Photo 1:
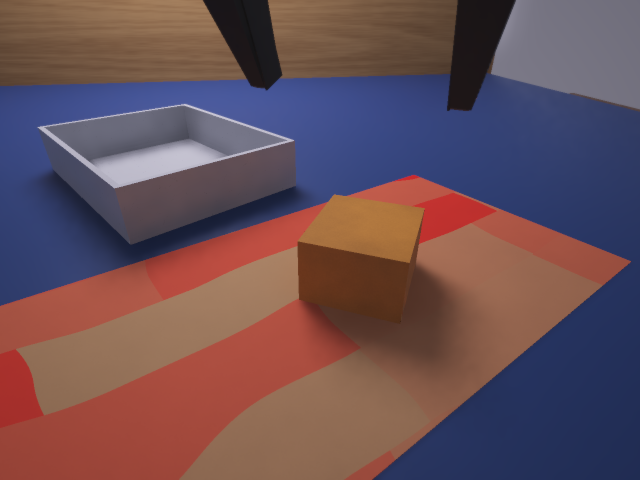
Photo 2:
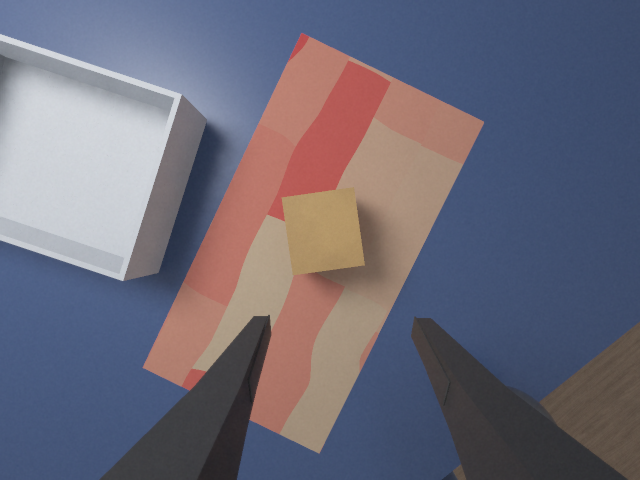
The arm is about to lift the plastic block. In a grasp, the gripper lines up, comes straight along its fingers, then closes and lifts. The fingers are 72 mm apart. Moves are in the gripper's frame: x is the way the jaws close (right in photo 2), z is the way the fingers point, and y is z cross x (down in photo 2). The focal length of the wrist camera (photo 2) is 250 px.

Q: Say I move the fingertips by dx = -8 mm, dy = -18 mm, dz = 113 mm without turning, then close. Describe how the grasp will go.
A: It's held firmly, and lifts cleanly.

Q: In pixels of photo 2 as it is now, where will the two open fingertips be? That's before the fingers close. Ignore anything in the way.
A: (284, 224) and (364, 224)

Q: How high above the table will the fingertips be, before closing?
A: 25 mm

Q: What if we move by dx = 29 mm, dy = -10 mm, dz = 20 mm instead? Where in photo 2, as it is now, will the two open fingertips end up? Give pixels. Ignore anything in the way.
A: (327, 287) and (455, 288)

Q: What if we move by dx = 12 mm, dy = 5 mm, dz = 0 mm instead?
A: (295, 332) and (434, 334)
